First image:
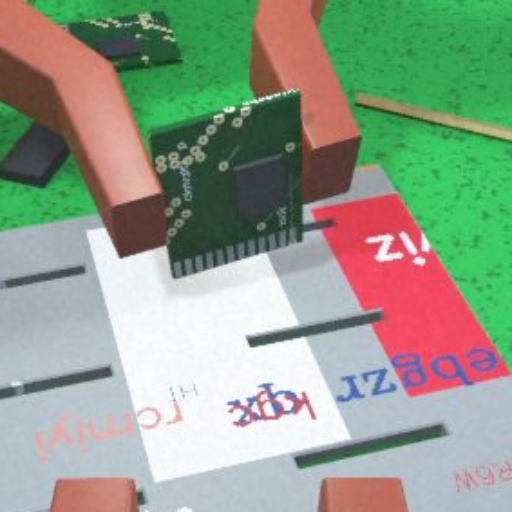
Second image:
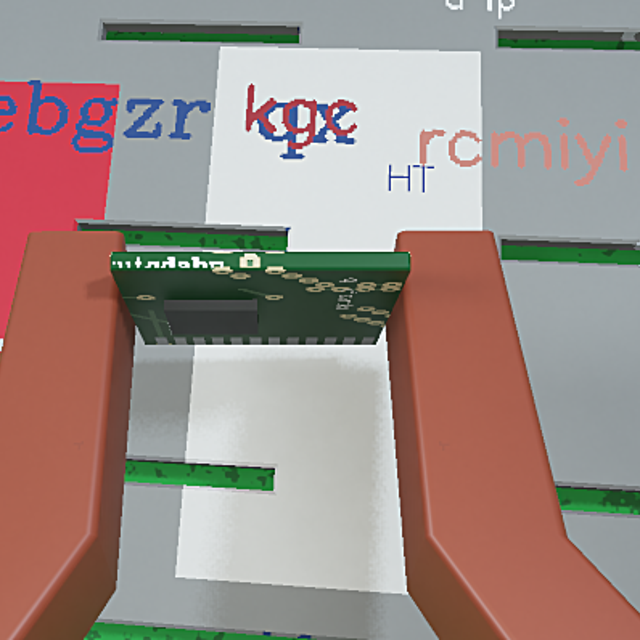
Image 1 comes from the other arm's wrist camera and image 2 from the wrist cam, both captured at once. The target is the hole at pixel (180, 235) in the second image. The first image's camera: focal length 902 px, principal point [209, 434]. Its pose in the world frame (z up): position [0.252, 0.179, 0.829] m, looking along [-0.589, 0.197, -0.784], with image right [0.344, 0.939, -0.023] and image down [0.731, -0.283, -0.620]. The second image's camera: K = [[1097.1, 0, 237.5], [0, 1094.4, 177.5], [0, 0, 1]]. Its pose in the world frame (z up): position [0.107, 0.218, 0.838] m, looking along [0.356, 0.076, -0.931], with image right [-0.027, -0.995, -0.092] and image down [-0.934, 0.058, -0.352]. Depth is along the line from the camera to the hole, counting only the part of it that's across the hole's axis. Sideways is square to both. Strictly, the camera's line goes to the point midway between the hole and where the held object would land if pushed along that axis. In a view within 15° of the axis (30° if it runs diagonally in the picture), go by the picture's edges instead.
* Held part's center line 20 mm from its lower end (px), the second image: [260, 291]
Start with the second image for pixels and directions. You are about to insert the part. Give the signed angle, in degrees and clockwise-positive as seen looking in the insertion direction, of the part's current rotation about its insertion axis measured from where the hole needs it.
-4°
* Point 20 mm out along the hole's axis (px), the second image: [153, 177]
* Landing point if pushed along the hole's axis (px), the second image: [265, 352]
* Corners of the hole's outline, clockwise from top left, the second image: [77, 221], [288, 229], [287, 249], [74, 241]
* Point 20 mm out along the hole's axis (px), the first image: [325, 241]
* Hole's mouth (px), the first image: [316, 327]
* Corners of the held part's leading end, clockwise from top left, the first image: [171, 275], [299, 236], [303, 242], [173, 280]
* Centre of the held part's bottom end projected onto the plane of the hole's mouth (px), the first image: [237, 289]
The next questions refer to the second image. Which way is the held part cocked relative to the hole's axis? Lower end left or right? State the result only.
Left
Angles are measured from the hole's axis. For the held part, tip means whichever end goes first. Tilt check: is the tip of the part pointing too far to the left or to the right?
left
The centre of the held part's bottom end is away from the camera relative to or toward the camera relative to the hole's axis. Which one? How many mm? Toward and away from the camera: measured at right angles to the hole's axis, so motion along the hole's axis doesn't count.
Toward, 17.2 mm
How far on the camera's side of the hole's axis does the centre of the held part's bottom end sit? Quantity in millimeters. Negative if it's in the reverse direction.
17.2
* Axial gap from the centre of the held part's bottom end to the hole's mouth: 7.6 mm
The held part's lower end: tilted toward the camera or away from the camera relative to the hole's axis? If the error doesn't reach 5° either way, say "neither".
neither
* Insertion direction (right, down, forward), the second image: [0.09, 0.35, 0.93]
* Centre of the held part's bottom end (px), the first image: [237, 258]
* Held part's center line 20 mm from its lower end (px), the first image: [229, 166]
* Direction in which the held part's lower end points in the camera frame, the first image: [0.09, 0.60, 0.79]
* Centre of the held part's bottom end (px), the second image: [260, 338]
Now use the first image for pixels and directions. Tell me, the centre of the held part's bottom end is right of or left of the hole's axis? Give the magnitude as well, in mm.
Left, 15.0 mm
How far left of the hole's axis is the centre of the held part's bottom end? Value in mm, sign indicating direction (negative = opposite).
15.0
